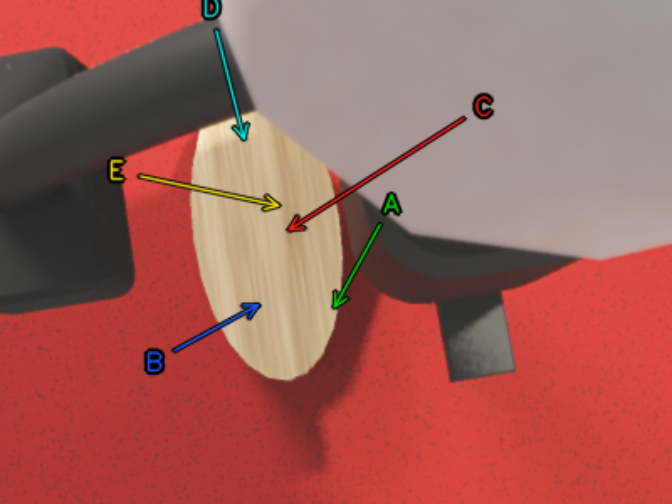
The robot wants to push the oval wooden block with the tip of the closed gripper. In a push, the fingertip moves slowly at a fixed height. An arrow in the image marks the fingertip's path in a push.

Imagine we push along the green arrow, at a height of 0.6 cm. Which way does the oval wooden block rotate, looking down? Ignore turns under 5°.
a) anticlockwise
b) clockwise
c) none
b
